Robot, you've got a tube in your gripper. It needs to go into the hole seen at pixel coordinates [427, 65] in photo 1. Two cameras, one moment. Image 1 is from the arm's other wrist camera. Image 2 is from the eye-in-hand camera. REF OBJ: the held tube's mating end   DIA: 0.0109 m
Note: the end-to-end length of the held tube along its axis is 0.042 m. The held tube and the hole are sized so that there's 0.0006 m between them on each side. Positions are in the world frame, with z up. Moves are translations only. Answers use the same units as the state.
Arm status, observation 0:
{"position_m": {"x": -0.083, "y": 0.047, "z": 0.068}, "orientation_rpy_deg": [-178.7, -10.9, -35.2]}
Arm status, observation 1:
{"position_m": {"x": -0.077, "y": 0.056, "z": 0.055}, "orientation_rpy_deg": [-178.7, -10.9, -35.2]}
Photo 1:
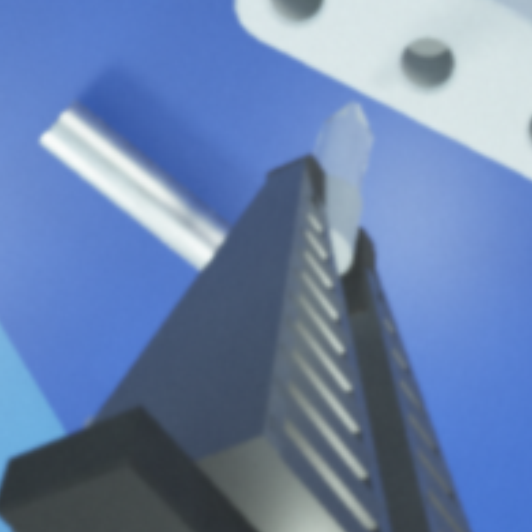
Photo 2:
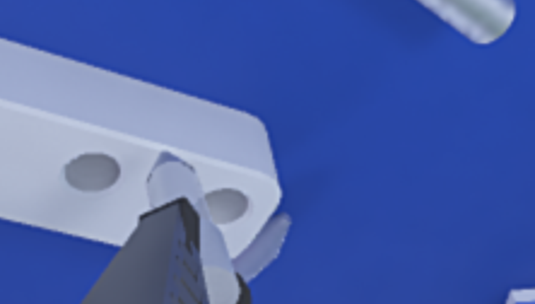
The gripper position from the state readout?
{"x": -0.077, "y": 0.056, "z": 0.055}
